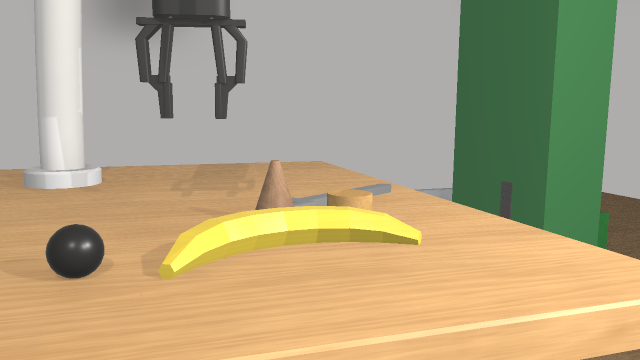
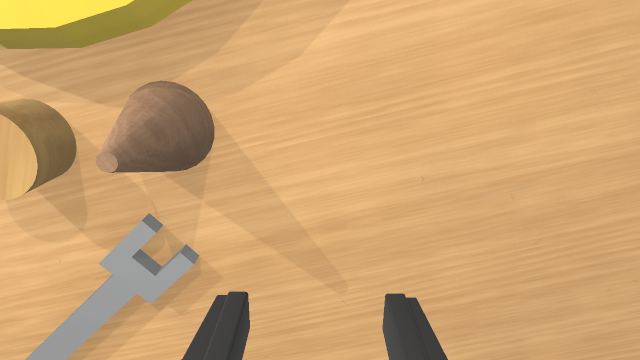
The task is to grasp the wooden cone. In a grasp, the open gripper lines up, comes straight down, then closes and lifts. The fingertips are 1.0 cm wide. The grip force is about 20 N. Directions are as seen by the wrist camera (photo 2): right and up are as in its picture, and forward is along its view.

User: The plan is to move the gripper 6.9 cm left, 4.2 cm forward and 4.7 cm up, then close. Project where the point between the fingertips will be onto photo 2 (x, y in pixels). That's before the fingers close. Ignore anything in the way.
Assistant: (140, 153)

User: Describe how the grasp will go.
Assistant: It's held firmly, and lifts cleanly.

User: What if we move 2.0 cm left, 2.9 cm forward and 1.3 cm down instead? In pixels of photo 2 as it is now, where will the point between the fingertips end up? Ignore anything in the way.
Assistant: (262, 320)

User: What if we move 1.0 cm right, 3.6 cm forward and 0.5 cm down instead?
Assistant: (343, 291)
